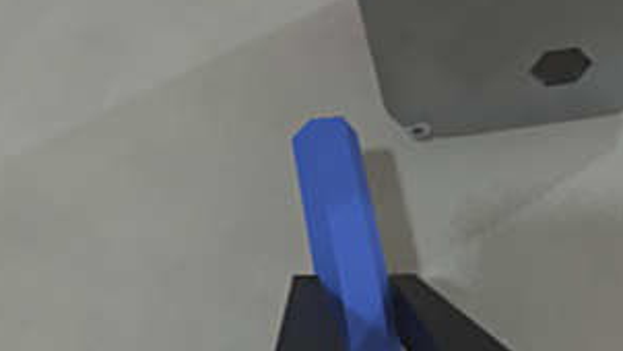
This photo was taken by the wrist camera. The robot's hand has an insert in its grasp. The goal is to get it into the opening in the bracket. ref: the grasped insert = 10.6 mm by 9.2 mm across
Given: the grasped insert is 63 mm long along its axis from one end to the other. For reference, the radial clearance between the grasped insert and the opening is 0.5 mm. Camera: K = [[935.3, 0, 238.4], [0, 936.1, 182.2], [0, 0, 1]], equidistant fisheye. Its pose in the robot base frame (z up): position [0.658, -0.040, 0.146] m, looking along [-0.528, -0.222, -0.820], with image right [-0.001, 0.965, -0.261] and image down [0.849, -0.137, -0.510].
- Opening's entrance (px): (561, 67)
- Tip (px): (323, 132)
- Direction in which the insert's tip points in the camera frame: [-0.11, -0.83, 0.55]
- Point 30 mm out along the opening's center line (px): (595, 216)
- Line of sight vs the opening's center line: 53 degrees
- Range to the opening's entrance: 16.7 cm
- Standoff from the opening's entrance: 14.4 mm
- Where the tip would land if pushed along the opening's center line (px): (319, 62)
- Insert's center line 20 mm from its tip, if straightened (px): (329, 243)
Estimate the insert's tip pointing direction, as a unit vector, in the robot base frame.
[-0.99, -0.11, 0.00]
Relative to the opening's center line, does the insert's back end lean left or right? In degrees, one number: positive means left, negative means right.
-6
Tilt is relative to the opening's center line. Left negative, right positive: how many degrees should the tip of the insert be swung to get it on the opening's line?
6°
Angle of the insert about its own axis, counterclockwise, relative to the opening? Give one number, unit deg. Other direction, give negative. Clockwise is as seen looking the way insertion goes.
-15
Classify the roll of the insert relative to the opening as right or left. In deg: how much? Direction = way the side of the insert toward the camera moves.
15 degrees right
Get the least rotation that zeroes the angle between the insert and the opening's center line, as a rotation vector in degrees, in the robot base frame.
[0, 0, -6]
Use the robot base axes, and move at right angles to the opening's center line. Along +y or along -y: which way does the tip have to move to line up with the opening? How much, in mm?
41.3 mm +y
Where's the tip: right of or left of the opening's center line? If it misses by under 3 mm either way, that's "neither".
Left
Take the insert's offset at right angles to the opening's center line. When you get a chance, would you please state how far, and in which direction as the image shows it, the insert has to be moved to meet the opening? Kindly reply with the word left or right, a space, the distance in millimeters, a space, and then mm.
right 41.1 mm
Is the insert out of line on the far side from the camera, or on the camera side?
On the camera side, 11.8 mm.
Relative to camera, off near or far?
Near
